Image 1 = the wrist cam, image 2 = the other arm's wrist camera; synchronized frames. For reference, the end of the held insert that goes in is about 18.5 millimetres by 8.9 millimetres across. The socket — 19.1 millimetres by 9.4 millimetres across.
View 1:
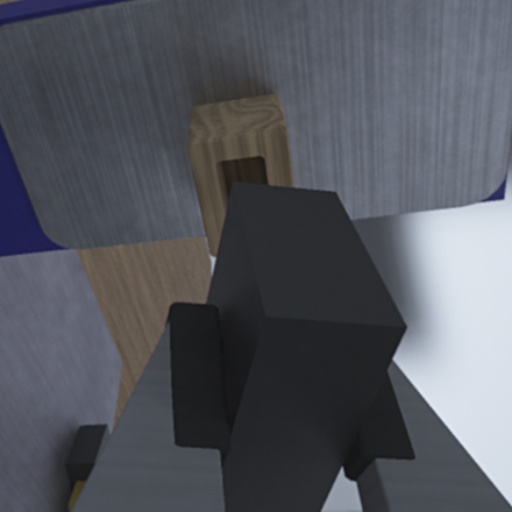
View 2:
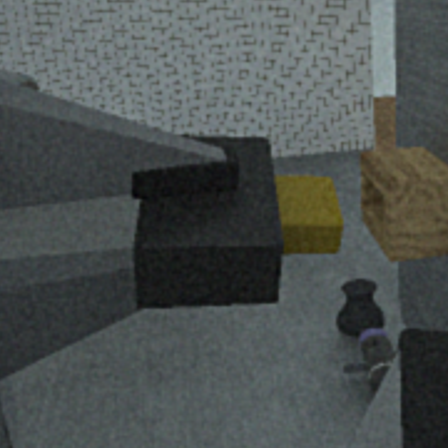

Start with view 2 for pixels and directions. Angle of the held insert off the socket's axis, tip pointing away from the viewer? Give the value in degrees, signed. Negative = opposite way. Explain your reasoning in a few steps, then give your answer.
If it were straight, the held insert would be seen about 81° from end-on
It's seen about 79° from end-on
Its back end leans 81 - 79 = 2° toward the viewer, so its tip points away from the viewer
Final answer: 2
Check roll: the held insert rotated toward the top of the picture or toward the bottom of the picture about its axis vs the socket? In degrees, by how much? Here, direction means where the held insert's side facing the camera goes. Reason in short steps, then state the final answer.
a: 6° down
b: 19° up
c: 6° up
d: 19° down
Across its tip, its midline runs from (333, 228) to (337, 198)
Matched to the socket, that would run from (334, 231) to (336, 196)
So it's rolled about 19° toward the bottom of the picture
Final answer: d
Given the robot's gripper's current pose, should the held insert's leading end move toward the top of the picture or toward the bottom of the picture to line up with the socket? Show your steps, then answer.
Tip at (335, 213), socket at (373, 203)
Gap along the axis ≈ 9.5 mm
Pushed straight in, it lands at (375, 209)
Its miss has a component of 6.1 px toward the bottom of the picture
Scale that way ≈ 4.28 px/mm
Offset = 6.1 / 4.28 = 1.4 mm
Final answer: up
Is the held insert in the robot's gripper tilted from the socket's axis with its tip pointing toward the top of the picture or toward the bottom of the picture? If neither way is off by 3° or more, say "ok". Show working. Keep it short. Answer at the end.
Tip at (335, 213)
30 mm back along its center line: (197, 213)
If it were straight, that would be at (198, 228)
The difference has a component of 14.3 px toward the top of the picture
At about 4.64 px/mm, that's 14.3 / 4.64 = 3.1 mm
Its back end leans asin(3.1 / 30) = 6° that way, so its tip points toward the bottom of the picture
Final answer: down
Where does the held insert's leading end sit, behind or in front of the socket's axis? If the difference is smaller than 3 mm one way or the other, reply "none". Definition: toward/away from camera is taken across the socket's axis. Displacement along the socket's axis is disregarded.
none
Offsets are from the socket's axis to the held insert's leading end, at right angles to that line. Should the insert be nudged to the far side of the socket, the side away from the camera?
Yes
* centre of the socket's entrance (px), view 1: (246, 199)
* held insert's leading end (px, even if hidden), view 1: (244, 236)
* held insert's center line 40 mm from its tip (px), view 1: (291, 432)
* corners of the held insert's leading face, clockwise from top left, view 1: (230, 194), (277, 198), (256, 274), (213, 270)
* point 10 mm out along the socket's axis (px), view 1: (248, 230)
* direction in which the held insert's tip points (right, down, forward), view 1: [-0.02, -0.50, 0.87]
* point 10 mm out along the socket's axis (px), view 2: (331, 207)
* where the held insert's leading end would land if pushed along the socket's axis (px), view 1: (242, 206)
